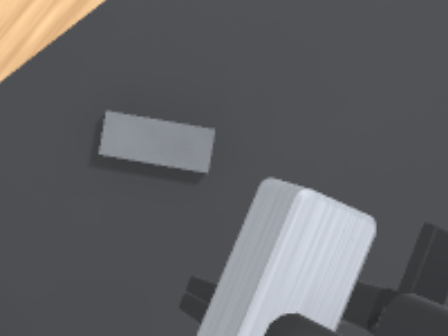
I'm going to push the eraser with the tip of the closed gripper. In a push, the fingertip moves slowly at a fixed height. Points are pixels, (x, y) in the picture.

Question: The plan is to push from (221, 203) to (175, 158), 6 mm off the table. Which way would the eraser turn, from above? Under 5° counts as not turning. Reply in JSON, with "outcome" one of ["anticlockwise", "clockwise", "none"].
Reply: {"outcome": "anticlockwise"}
